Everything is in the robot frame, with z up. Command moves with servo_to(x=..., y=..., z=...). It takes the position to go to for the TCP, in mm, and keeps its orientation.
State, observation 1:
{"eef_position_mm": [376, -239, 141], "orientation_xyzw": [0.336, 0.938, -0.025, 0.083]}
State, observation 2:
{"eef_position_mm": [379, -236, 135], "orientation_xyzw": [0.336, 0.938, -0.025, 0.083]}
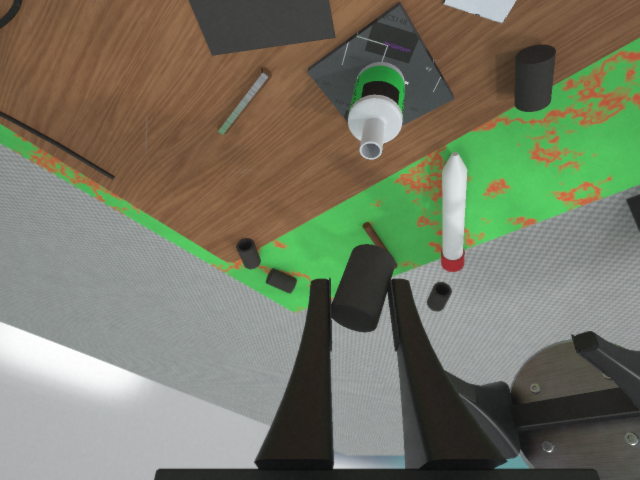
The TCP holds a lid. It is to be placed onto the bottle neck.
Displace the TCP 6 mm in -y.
servo_to(x=379, y=-242, z=135)
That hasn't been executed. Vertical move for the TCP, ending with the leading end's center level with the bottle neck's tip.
servo_to(x=379, y=-236, z=74)
